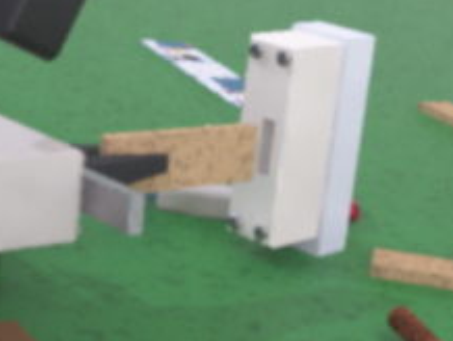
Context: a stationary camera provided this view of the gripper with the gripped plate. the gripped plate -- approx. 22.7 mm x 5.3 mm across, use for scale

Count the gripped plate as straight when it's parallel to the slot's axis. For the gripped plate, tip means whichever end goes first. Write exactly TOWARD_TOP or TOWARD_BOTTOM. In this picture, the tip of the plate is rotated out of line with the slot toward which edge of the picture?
TOWARD_BOTTOM
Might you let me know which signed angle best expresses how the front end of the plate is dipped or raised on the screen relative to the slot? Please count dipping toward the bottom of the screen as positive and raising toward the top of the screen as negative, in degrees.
+3°
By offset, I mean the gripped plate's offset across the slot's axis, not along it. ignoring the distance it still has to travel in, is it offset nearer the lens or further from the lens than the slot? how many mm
nearer the lens, 2.3 mm
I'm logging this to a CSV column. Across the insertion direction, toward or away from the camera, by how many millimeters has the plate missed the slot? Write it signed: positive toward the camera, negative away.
2.3
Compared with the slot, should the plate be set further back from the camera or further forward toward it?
Further back
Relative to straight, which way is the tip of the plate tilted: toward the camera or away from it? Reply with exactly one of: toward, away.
toward
